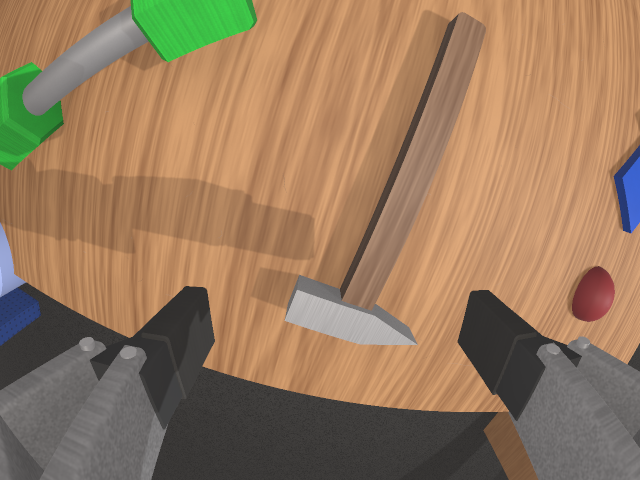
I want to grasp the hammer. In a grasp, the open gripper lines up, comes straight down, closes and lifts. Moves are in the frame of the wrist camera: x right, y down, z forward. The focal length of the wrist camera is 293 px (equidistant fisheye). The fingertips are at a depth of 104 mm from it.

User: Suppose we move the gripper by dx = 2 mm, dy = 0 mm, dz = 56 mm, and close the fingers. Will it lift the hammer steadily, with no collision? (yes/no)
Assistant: yes

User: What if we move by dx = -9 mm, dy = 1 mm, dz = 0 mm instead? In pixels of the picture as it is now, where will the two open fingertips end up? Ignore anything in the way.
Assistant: (190, 317) and (442, 322)

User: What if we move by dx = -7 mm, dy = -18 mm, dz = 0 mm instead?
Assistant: (192, 267) and (450, 272)

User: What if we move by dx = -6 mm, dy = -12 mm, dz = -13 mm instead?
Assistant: (181, 288) and (467, 293)

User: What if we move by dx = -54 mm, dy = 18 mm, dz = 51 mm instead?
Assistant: (162, 317) and (325, 328)

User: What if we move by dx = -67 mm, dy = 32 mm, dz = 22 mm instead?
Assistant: (119, 351) and (297, 375)

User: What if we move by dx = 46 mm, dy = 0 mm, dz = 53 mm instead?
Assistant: (329, 293) and (488, 290)

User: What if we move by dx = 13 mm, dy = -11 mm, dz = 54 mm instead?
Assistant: (269, 273) and (442, 275)
